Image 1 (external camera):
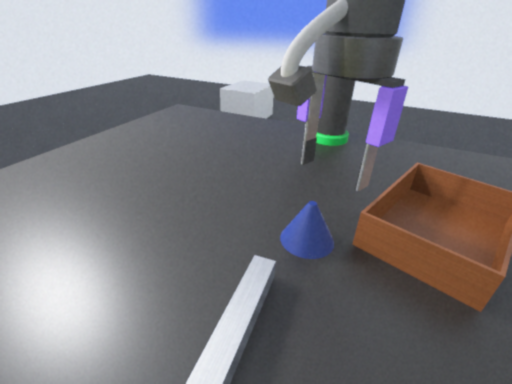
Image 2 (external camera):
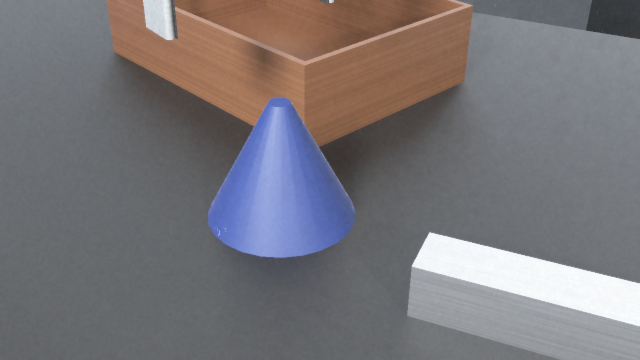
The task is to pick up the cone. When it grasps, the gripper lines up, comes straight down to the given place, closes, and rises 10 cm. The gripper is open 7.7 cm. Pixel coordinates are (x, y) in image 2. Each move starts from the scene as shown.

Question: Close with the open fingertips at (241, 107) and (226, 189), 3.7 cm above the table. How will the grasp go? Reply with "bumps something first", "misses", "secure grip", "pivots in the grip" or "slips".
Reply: slips

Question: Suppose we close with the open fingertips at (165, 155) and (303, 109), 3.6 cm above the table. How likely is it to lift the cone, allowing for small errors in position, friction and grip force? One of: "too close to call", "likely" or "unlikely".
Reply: unlikely
